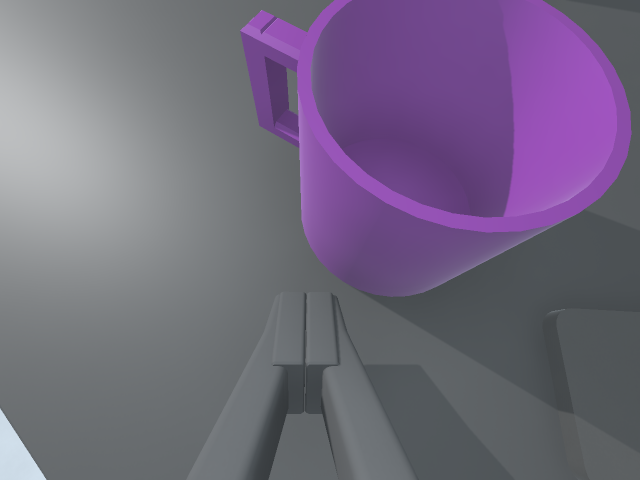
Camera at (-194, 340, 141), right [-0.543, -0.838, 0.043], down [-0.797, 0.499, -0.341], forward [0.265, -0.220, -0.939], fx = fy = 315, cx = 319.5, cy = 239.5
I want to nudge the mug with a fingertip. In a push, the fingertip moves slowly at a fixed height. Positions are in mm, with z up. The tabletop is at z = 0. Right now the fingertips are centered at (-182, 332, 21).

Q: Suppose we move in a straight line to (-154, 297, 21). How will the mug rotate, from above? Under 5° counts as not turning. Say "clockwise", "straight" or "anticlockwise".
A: clockwise

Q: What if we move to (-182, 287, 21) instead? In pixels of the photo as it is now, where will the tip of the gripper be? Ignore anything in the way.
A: (400, 254)

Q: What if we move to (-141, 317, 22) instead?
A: (285, 209)

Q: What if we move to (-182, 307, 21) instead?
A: (361, 279)

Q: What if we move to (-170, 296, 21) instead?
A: (364, 241)

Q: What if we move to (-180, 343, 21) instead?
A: (277, 326)

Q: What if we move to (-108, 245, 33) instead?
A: (381, 68)

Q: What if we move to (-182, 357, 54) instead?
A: (223, 355)

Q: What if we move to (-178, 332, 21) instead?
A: (300, 307)
